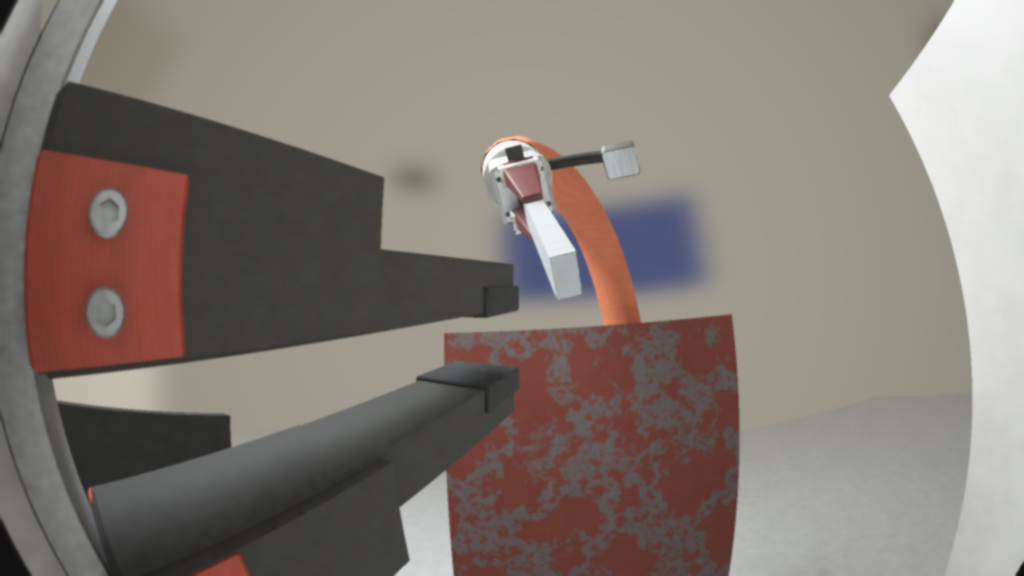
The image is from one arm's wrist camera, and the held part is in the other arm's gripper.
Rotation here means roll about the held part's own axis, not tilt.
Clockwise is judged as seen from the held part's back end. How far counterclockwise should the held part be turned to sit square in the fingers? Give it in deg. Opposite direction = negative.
-2
